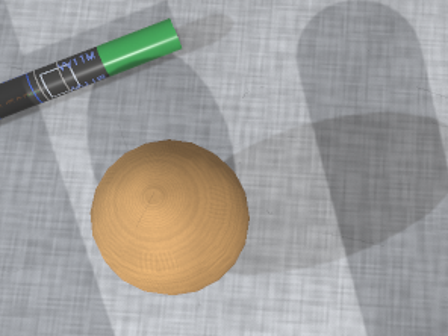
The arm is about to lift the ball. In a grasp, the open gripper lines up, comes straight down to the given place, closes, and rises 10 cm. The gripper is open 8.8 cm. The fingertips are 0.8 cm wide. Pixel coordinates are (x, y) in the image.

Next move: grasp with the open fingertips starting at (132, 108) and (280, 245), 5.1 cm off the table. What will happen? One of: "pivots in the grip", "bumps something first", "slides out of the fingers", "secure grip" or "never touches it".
slides out of the fingers
